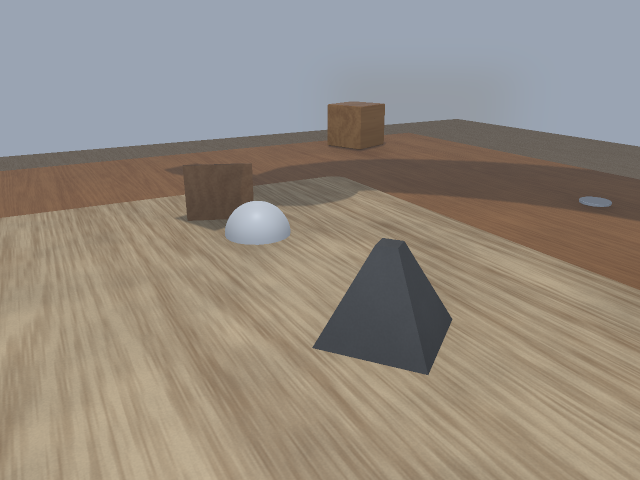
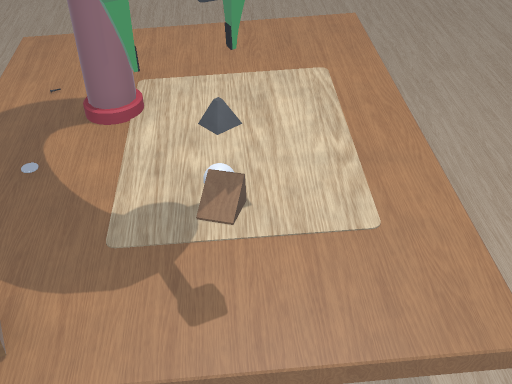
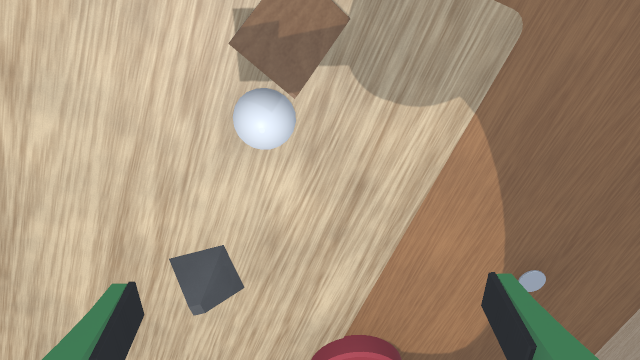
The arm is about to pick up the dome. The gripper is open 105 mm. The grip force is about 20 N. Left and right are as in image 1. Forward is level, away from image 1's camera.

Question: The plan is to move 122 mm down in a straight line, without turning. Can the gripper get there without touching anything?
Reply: Yes
